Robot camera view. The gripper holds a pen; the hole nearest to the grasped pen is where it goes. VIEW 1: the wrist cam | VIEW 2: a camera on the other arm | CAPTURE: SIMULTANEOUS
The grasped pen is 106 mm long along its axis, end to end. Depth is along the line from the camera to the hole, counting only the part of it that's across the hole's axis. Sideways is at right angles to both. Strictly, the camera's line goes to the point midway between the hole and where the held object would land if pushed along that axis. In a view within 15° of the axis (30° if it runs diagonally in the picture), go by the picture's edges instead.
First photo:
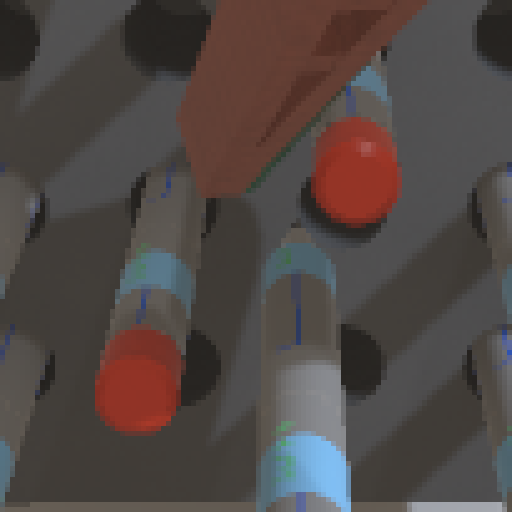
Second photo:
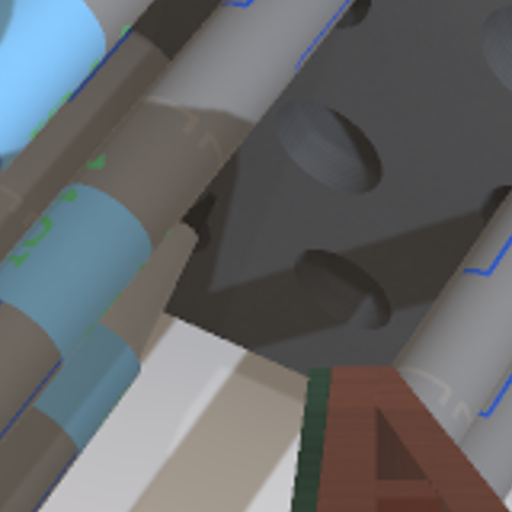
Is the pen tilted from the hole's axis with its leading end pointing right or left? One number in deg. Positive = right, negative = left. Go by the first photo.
0
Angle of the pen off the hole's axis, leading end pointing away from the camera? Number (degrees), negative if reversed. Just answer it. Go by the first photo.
-1
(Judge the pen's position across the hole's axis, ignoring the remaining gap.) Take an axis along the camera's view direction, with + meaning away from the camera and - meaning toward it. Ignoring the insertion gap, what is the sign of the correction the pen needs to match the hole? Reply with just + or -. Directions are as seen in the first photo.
+
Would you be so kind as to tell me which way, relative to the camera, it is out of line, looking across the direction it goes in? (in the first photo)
Toward the camera
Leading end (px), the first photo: [297, 223]
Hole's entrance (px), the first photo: [343, 206]
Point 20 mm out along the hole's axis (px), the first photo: [346, 255]
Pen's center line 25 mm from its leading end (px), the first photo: [299, 295]
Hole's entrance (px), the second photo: [328, 147]
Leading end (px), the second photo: [213, 195]
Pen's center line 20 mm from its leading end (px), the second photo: [93, 354]
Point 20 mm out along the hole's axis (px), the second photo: [215, 295]
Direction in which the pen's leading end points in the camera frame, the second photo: [0.49, -0.74, 0.47]
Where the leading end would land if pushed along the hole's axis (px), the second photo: [274, 118]
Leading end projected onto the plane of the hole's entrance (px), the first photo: [297, 198]
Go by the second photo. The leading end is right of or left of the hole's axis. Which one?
Left
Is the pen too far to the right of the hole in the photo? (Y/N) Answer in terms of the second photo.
N
